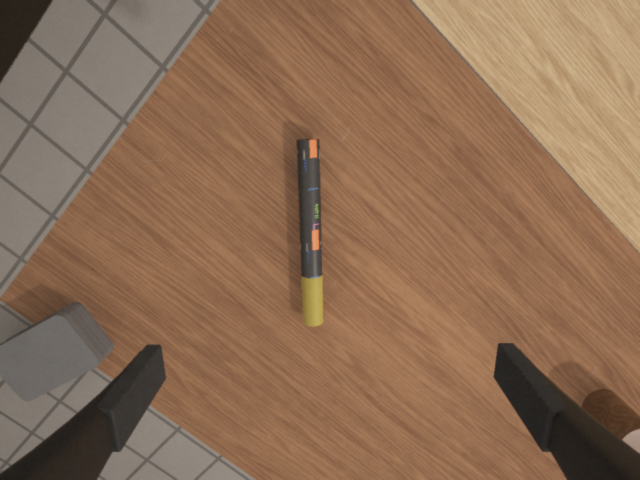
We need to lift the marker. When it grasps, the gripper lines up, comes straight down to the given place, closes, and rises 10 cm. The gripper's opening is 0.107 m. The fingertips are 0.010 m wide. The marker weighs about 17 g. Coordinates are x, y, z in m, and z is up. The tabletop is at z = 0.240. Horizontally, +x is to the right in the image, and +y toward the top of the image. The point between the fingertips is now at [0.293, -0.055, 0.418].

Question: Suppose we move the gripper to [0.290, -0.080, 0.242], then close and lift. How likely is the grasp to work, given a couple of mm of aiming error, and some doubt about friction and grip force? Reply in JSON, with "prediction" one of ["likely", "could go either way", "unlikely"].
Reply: {"prediction": "likely"}

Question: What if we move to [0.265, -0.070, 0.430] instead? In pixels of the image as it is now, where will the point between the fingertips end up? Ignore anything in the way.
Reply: [237, 428]

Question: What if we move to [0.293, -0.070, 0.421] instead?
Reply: [328, 407]

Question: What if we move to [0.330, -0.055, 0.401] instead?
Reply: [429, 335]
